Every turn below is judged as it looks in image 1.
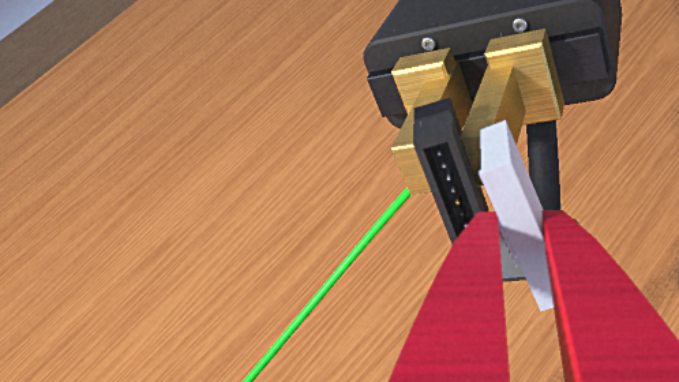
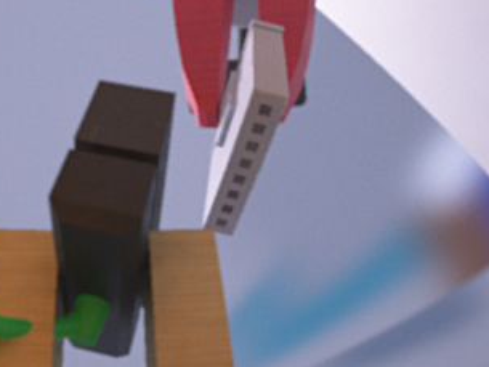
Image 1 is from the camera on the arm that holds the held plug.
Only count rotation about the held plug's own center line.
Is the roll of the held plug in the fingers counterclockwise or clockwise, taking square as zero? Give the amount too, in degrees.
counterclockwise, 20.5°
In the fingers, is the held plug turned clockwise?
no
